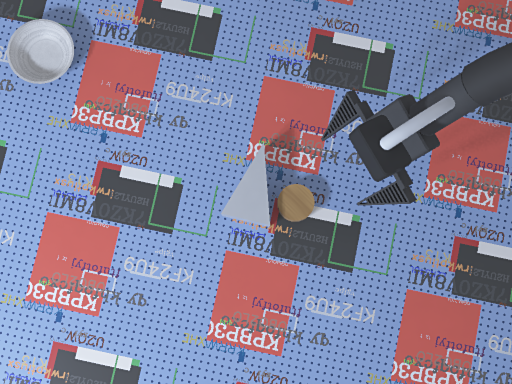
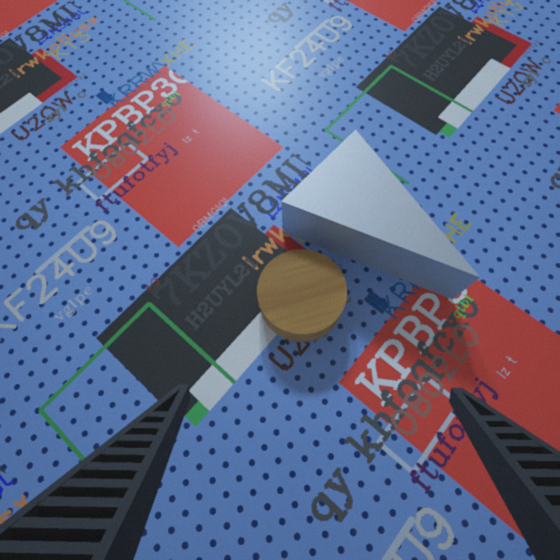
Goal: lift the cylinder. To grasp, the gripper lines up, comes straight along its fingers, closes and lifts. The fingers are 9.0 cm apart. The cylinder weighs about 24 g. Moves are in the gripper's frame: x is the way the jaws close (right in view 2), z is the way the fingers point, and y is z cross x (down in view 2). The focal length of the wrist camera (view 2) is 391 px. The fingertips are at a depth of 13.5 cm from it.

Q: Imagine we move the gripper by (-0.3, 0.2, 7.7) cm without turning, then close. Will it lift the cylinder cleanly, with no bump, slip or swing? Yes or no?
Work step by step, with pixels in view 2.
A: Open fingertips: (218, 310) and (387, 311)
Their height above the table: 2.6 cm
Way in: clear.
Between the pads: nothing. They close 0.6 cm short of it.
Answer: No
